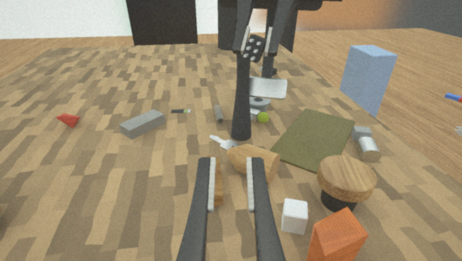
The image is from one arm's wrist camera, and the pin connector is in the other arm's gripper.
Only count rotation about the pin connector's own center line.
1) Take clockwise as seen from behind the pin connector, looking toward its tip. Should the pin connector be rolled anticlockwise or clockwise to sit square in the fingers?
Clockwise
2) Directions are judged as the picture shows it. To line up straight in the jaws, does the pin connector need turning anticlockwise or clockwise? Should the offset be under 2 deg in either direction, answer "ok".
Anticlockwise
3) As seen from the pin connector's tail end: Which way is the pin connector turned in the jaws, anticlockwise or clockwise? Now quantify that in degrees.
Anticlockwise, 18 deg
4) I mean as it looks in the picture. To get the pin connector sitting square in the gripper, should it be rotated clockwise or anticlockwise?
Anticlockwise
